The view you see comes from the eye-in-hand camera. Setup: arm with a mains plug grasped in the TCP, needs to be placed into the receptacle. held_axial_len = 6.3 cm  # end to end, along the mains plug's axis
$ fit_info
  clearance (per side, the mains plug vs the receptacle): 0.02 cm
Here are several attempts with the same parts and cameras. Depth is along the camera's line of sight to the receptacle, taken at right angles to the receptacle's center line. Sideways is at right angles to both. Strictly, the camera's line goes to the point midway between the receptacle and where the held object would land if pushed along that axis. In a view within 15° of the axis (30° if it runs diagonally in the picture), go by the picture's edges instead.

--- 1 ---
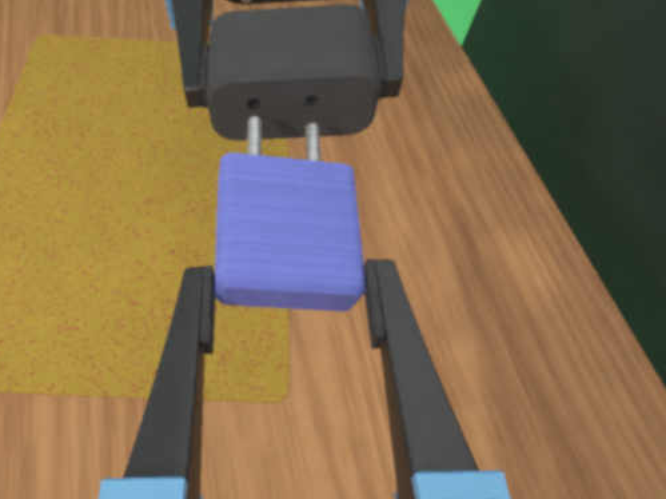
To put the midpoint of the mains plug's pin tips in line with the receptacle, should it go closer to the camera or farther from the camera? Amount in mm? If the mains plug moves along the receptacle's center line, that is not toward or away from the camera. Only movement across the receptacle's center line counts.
2.2 mm closer

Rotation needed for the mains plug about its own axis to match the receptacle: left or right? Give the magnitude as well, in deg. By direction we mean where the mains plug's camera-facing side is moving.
12.2° left

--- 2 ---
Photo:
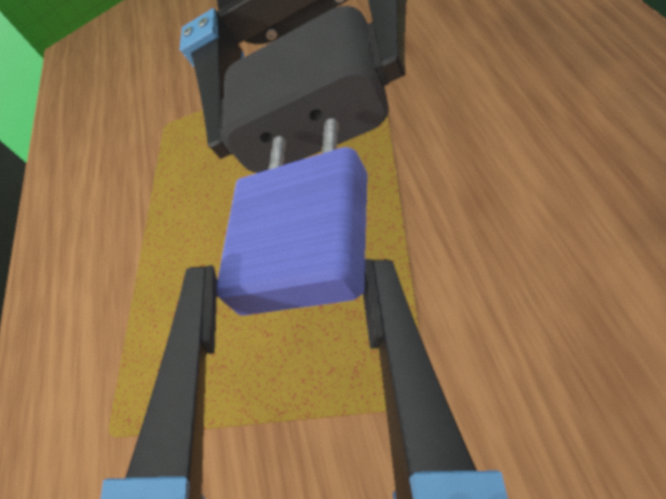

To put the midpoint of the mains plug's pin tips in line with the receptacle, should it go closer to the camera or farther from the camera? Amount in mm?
2.7 mm farther

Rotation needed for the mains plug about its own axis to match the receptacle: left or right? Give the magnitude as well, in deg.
0.4° left

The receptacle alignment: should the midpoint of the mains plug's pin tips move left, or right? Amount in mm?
4.7 mm left

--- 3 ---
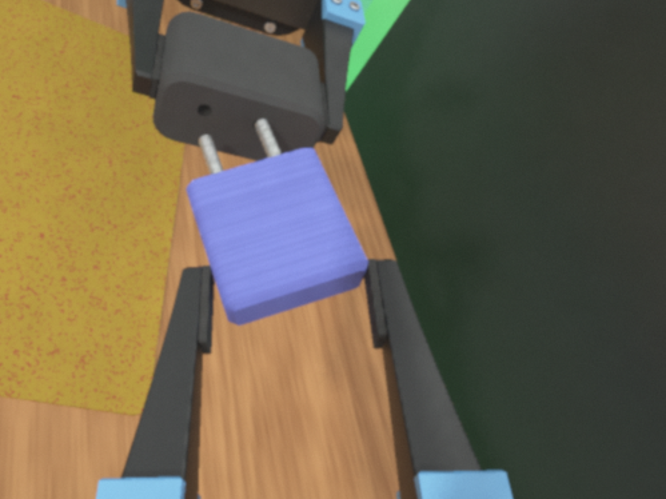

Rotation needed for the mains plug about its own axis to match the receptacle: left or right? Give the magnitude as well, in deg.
22.2° right

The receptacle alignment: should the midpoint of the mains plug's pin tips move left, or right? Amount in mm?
0.2 mm left

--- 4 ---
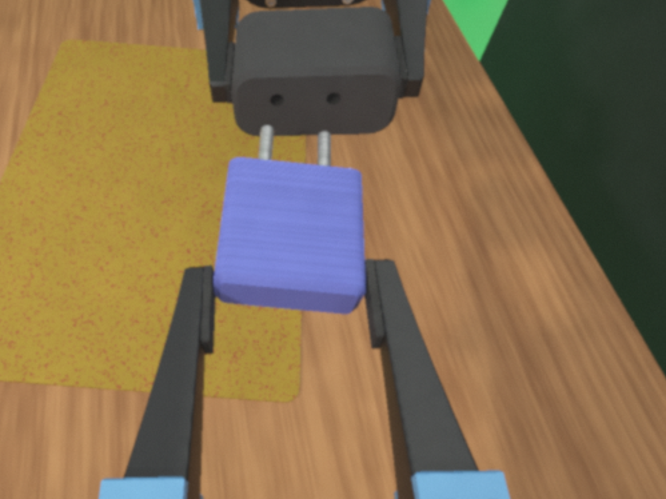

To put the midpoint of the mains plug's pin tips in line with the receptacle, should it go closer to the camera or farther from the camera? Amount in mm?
3.5 mm closer

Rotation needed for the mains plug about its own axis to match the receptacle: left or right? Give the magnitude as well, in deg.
7.2° left

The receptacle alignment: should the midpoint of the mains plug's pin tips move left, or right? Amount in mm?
3.3 mm right

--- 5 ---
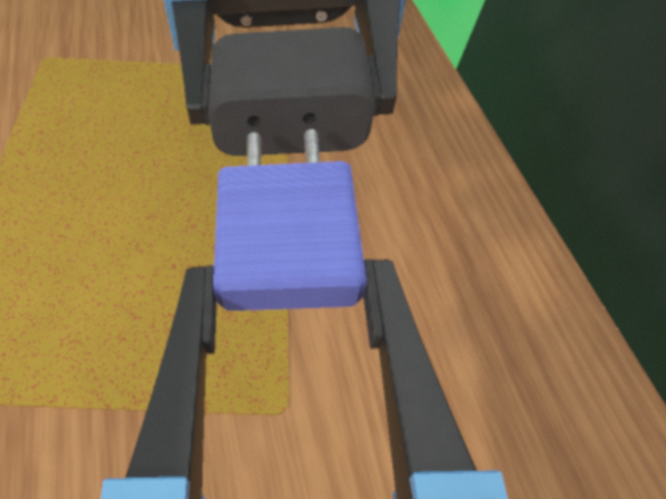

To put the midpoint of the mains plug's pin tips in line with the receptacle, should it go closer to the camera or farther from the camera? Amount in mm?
0.0 mm

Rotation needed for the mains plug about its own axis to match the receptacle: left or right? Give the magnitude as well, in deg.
0.0°

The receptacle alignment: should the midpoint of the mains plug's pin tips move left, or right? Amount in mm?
0.0 mm

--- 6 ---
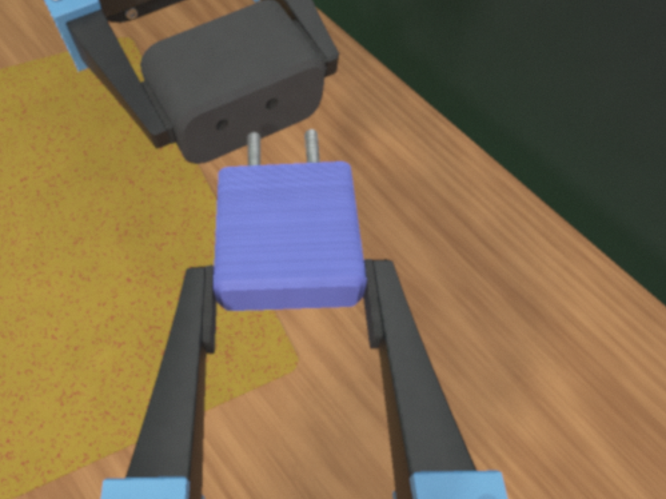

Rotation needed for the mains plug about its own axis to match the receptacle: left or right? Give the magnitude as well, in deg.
0.4° left

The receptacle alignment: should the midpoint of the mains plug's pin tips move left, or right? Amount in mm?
6.0 mm left

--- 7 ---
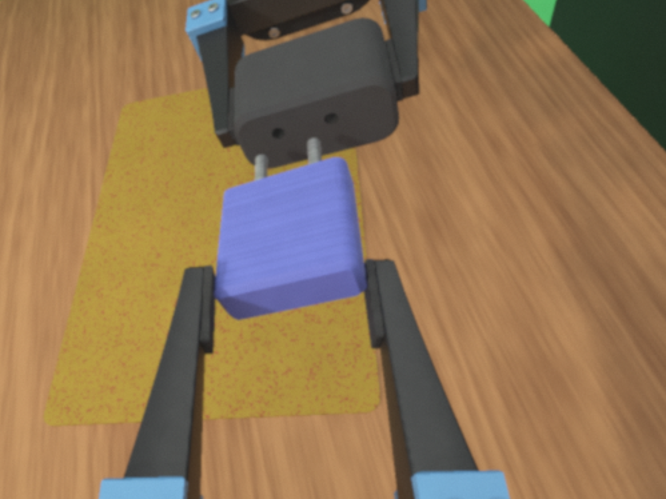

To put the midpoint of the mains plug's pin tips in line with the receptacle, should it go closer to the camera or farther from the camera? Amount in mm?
3.0 mm closer

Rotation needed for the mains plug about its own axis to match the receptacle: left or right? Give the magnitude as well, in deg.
2.7° right

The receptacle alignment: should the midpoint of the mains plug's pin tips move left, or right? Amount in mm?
6.4 mm right

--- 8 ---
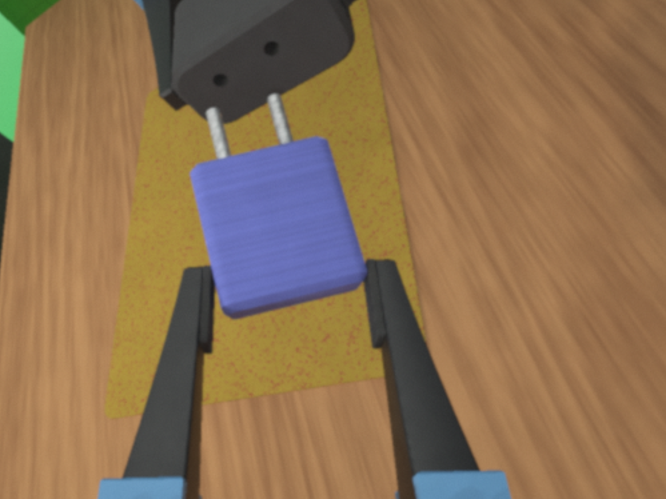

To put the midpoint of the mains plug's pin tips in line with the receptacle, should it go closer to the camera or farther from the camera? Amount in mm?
5.3 mm closer

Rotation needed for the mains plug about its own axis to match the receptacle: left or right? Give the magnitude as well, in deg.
30.4° left

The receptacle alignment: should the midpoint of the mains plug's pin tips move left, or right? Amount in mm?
1.2 mm right
